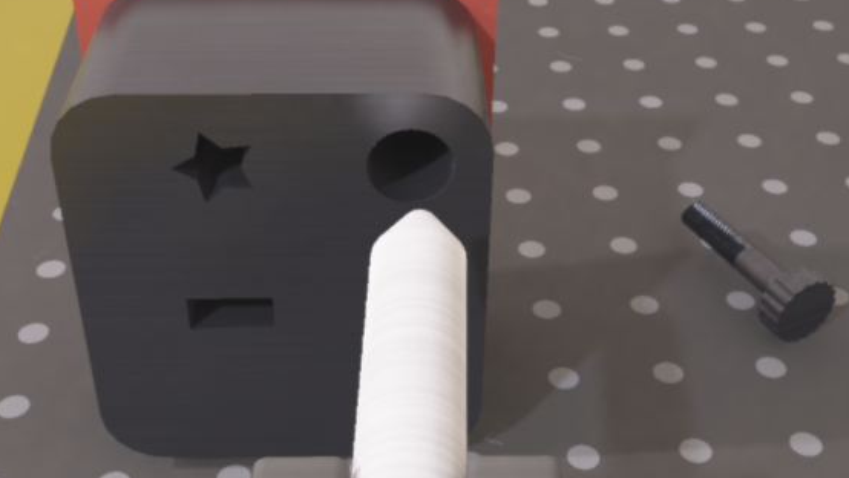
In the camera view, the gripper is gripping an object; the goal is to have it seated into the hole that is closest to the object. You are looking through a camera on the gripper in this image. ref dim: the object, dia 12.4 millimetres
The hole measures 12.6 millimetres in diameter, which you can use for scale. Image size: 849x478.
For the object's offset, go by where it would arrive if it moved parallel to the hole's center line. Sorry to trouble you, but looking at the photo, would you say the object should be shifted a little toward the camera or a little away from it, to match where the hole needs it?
toward
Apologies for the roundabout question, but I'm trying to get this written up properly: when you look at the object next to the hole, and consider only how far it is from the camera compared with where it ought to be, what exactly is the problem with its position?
It's too far from the camera
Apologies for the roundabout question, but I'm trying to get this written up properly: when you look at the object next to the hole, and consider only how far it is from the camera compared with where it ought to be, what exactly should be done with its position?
Move it closer to the camera
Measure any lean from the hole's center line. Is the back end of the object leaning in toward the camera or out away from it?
away
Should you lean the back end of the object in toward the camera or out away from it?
toward
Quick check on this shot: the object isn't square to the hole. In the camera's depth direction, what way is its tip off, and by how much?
Toward the camera, 5°
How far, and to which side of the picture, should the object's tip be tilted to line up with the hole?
3° to the left
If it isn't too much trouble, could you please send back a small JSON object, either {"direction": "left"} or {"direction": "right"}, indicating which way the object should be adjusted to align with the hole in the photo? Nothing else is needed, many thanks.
{"direction": "left"}
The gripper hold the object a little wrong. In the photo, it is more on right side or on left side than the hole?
Right side
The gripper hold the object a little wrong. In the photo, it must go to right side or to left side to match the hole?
Left side
